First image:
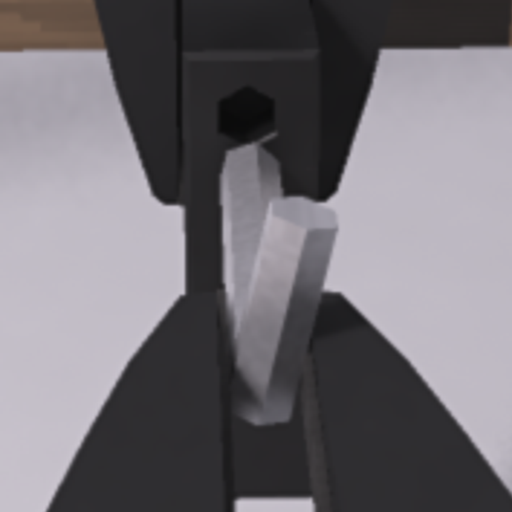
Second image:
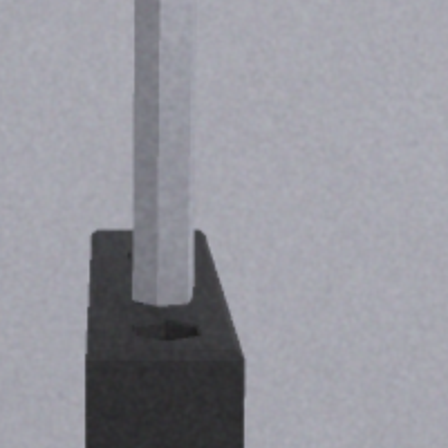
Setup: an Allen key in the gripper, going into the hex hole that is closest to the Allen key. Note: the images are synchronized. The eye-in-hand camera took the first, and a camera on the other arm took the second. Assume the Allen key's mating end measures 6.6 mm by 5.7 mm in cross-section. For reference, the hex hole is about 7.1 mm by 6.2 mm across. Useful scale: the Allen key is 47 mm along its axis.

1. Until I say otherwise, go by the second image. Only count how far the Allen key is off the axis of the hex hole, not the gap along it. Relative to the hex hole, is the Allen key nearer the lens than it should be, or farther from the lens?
Farther
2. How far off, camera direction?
5.3 mm too far from the camera.
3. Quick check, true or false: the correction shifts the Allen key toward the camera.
True
